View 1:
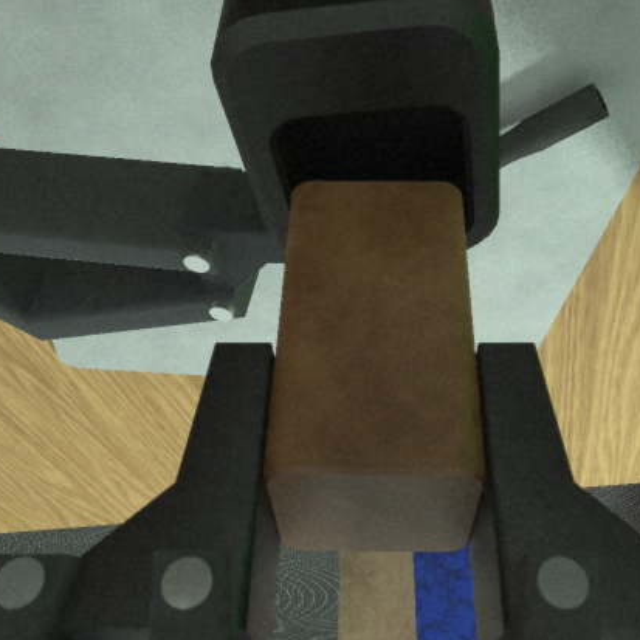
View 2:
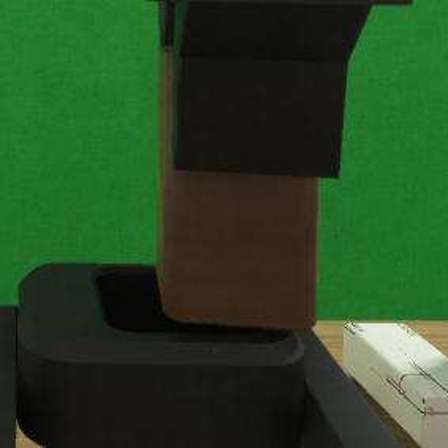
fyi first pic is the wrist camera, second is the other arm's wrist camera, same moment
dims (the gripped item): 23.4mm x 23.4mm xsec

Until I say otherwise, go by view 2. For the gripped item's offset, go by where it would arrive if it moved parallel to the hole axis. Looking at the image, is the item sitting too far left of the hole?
No
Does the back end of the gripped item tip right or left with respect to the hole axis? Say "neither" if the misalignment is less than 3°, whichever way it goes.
neither
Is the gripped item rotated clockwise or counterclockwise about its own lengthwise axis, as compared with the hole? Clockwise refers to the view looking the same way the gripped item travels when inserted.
Clockwise
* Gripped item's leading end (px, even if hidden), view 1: [376, 236]
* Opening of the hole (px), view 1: [377, 185]
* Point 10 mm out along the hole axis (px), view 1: [376, 240]
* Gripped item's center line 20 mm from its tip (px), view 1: [375, 351]
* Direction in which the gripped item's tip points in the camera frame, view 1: [0.01, -0.79, 0.62]
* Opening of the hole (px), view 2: [171, 296]
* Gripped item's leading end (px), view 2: [228, 295]
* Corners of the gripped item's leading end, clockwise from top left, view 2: [157, 266], [281, 273], [317, 332], [167, 322]
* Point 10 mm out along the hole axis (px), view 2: [172, 239]
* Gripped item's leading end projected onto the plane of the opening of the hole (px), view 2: [228, 301]
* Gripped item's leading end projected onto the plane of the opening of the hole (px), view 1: [376, 231]
